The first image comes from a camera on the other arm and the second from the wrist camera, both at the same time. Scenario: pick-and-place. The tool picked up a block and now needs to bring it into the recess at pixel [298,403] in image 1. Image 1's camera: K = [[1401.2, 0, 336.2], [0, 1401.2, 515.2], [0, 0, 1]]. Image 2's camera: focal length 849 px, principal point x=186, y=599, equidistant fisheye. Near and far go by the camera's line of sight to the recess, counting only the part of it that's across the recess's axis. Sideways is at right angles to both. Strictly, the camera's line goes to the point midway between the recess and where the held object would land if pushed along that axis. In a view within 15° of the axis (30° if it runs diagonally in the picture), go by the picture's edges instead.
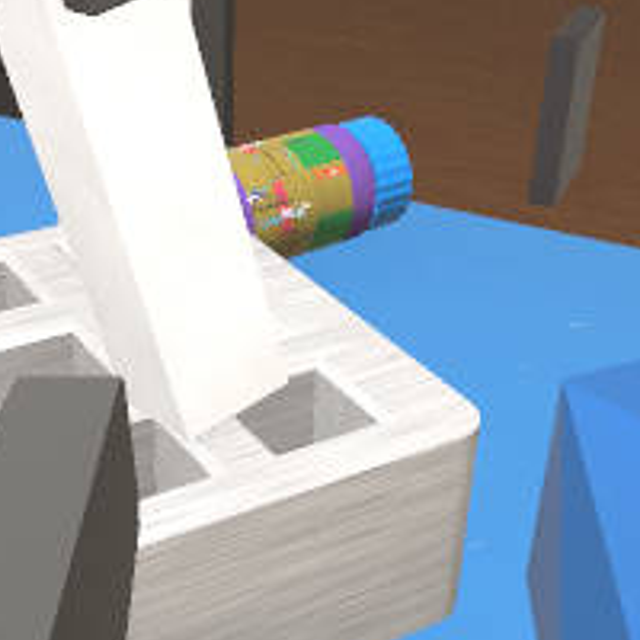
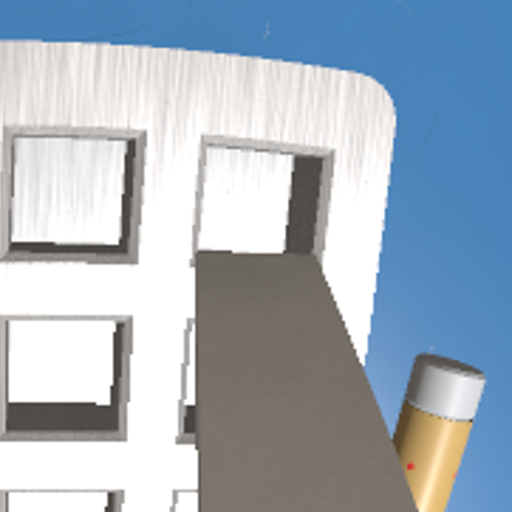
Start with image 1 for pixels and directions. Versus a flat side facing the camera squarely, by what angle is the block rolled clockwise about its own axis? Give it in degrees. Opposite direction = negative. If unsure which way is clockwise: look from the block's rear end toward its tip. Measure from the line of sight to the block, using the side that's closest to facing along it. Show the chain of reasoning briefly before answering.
Across its tip, its midline runs from x=159, y=423 to x=251, y=368
Square to the camera, that would run from x=150, y=412 to x=261, y=378
So it's rolled about 26° anticlockwise
So: -26
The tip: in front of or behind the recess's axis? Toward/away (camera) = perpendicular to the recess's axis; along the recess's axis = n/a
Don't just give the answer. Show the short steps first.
Image 1: tip at x=206, y=395, recess at x=298, y=403
Image 2: tip at x=253, y=306, recess at x=263, y=206
Let g be the gap along the axis, d the offset away from image 1's camera, and s the offset to the right in image 1
s ≈ -15.8 mm
In image 1 it looks 0.6 mm out along the axis: 0.85 g + 0.53 d + 0.02 s = 0.6
In image 2 it looks 2.6 mm out along the axis: 0.25 g - 0.89 d + 0.37 s = 2.6
Solving: g = 6.0 mm, d = -7.8 mm
So: In front
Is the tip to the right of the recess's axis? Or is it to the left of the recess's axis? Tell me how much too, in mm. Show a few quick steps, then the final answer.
Tip at x=206, y=395, recess at x=298, y=403
Gap along the axis ≈ 6.0 mm
Pushed straight in, it lands at x=206, y=425
Its miss has a component of 91.3 px to the left
Scale that way ≈ 5.79 px/mm
Offset = 91.3 / 5.79 = 15.8 mm
So: 15.8 mm left
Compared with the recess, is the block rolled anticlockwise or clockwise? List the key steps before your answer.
Across its tip, its midline runs from x=159, y=423 to x=251, y=368
Matched to the recess, that would run from x=156, y=421 to x=254, y=370
So it's rolled about 6° anticlockwise
So: Anticlockwise
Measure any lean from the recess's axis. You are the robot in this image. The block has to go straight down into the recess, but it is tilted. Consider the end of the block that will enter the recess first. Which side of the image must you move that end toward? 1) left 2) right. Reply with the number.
1
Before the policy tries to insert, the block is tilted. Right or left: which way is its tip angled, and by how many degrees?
Right, 15 degrees
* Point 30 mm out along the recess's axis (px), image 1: x=304, y=246
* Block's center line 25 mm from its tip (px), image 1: x=165, y=263
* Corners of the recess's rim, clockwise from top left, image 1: x=216, y=390, x=316, y=361, x=381, y=416, x=278, y=449
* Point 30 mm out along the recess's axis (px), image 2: x=314, y=220
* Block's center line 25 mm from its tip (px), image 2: x=264, y=368
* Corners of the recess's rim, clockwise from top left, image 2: x=209, y=143, x=326, y=156, x=313, y=268, x=199, y=259
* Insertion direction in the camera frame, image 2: [-0.16, -0.49, 0.86]
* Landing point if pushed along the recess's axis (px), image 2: x=245, y=300
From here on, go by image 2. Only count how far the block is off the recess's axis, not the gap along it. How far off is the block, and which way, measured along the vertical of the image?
16.9 mm toward the bottom
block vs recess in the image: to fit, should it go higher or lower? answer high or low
high
